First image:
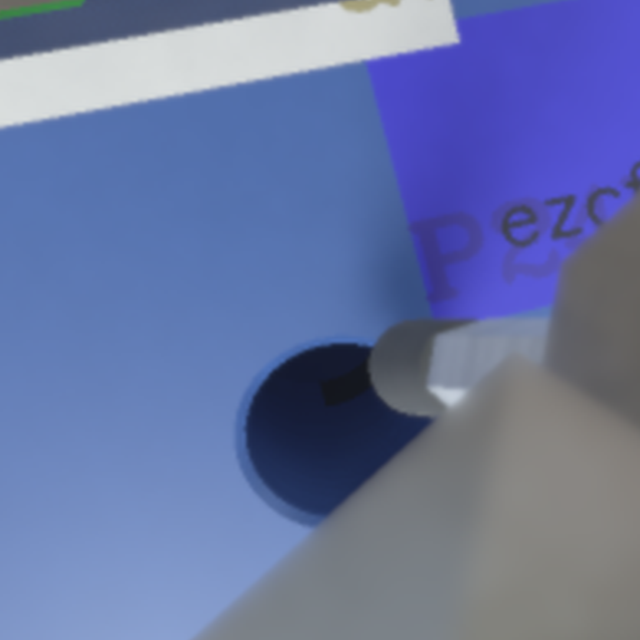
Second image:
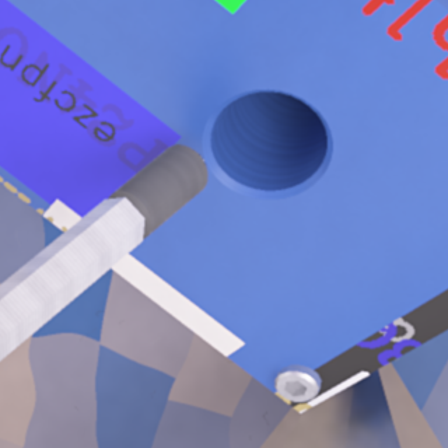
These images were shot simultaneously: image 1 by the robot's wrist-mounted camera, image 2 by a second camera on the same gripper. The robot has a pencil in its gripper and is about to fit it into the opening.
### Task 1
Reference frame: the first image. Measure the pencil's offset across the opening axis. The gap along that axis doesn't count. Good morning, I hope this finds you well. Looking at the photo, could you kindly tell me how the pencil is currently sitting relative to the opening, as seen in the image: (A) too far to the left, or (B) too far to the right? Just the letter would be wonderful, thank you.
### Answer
B
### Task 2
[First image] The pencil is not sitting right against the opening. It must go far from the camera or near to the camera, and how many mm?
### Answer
Far from the camera, by 5.5 mm.
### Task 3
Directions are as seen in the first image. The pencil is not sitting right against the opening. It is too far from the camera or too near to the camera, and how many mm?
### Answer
Too near to the camera, by 5.5 mm.
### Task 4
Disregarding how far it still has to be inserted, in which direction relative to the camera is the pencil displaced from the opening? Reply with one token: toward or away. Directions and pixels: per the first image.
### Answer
toward
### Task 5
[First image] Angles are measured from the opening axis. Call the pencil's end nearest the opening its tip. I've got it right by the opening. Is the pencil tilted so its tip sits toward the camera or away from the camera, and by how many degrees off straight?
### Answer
Tip away from the camera, 11°
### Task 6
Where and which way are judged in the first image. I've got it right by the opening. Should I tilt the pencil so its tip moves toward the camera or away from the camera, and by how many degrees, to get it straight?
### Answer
Tip toward the camera, 11°
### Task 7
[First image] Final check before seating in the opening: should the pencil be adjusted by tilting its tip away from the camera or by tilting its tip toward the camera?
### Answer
It should be adjusted by tilting its tip 11° toward the camera.
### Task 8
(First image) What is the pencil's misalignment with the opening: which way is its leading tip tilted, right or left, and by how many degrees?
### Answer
Left, 16 degrees
